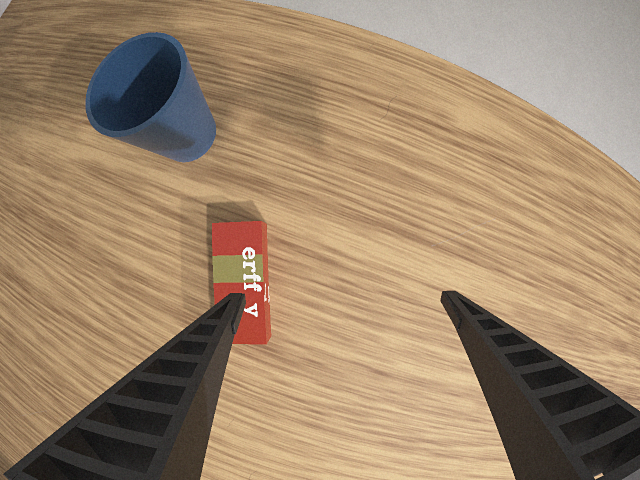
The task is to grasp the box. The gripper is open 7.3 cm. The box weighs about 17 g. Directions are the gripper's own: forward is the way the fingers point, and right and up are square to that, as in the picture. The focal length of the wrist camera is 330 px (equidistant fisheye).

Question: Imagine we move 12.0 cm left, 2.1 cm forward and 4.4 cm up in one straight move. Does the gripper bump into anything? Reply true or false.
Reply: false

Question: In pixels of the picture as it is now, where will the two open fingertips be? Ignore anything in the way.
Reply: [27, 186] and [137, 173]

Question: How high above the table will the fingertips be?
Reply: 12.0 cm
